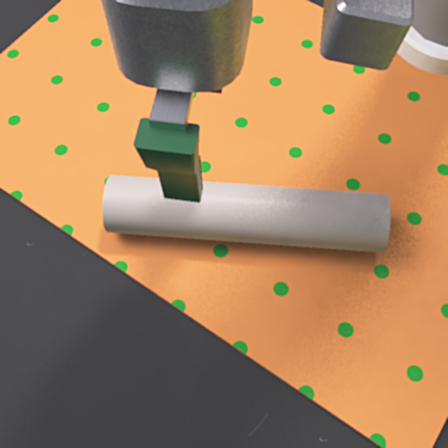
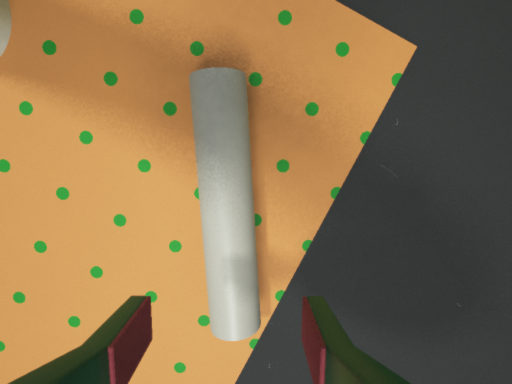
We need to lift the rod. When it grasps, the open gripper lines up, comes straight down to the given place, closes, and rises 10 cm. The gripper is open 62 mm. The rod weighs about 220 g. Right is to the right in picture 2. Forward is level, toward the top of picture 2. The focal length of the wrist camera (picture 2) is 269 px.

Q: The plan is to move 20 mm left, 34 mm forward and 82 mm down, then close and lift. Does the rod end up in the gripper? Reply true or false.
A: false

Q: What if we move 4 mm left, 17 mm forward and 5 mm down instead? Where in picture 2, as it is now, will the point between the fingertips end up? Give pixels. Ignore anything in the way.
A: (218, 272)

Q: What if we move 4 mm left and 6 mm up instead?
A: (216, 326)
